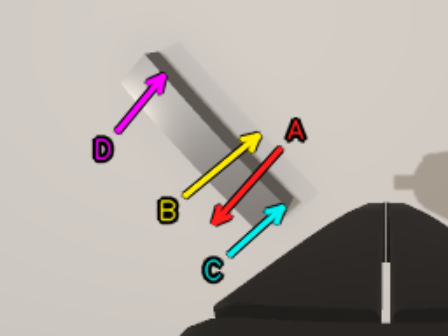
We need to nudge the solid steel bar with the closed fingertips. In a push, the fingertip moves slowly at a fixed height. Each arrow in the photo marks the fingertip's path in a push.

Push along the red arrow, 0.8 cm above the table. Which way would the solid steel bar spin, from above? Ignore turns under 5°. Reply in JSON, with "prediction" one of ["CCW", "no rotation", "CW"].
{"prediction": "CW"}
